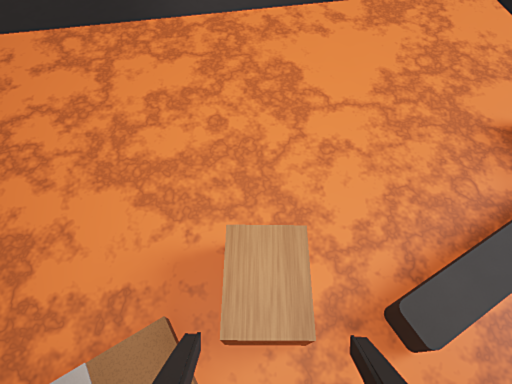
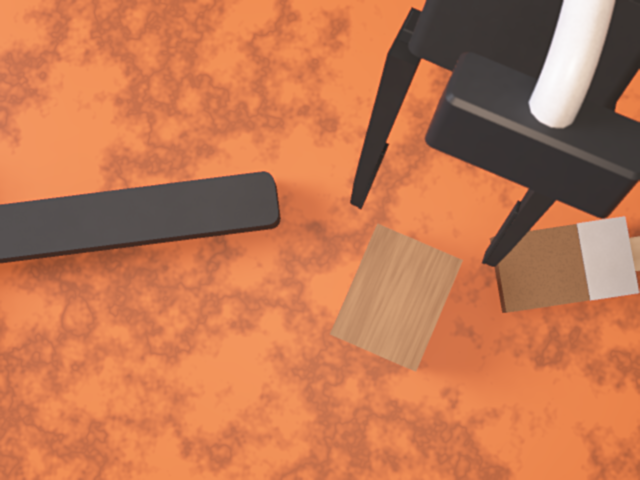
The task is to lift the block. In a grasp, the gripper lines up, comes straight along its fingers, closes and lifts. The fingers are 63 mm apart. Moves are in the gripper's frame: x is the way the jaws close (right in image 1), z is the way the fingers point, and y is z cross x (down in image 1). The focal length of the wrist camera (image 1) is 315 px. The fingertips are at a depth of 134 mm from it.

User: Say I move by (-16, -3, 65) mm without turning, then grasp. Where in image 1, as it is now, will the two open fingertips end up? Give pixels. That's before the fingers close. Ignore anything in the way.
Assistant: (193, 277) and (293, 279)

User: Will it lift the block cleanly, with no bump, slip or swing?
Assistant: No
